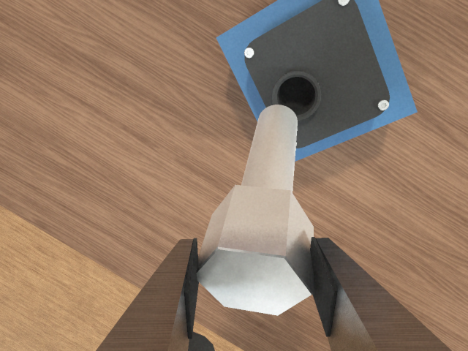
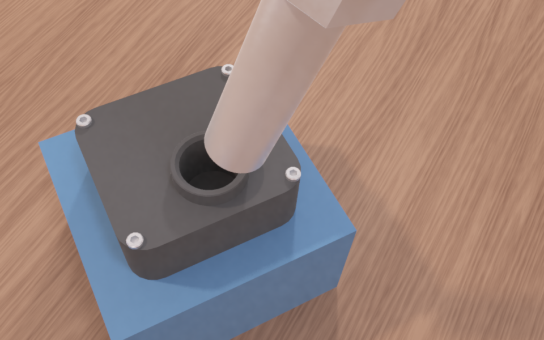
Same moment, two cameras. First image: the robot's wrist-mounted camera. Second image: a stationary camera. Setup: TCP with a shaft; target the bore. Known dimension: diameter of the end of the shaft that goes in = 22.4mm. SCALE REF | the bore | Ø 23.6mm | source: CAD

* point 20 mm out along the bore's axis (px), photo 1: [294, 102]
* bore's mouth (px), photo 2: [209, 161]

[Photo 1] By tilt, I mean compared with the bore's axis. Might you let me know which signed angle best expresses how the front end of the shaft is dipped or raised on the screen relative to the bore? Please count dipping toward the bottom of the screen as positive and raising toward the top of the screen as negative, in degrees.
-16.9°

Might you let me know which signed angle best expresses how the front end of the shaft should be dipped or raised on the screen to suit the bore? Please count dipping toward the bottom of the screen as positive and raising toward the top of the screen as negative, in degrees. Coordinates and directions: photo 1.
+16.9°
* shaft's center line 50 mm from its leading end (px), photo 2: [287, 43]
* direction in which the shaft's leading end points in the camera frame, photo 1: [0.19, -0.63, 0.75]
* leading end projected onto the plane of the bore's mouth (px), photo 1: [280, 113]

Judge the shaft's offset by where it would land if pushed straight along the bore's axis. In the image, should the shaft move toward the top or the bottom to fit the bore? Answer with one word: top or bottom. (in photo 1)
top

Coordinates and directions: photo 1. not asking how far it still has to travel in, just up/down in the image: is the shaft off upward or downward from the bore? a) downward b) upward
a
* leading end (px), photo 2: [236, 145]
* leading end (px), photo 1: [277, 122]
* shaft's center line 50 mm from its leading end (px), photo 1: [268, 178]
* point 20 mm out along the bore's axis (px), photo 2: [206, 130]
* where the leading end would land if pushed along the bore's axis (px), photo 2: [237, 181]
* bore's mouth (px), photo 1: [295, 96]
